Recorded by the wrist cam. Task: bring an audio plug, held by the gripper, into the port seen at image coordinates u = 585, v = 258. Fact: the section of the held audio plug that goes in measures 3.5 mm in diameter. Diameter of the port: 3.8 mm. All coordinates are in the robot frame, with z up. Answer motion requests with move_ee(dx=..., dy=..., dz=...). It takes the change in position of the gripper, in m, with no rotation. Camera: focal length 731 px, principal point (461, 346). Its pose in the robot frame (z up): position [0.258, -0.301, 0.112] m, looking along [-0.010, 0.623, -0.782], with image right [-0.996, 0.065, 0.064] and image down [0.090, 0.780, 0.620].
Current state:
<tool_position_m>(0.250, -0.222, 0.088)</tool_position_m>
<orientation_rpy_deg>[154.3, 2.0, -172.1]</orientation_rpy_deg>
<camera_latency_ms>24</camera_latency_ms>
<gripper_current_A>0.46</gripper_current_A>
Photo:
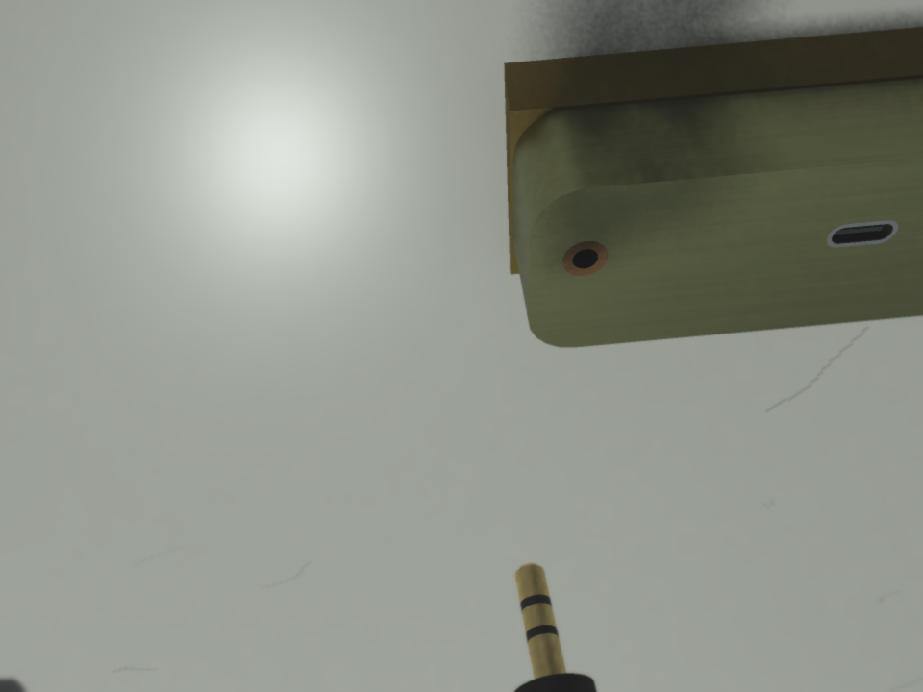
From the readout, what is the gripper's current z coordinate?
0.088 m
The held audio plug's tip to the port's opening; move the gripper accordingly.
move_ee(dx=-0.014, dy=-0.017, dz=-0.039)
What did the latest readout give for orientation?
[154.3, 2.0, -172.1]
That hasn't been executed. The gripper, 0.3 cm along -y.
move_ee(dx=0.000, dy=-0.003, dz=0.000)
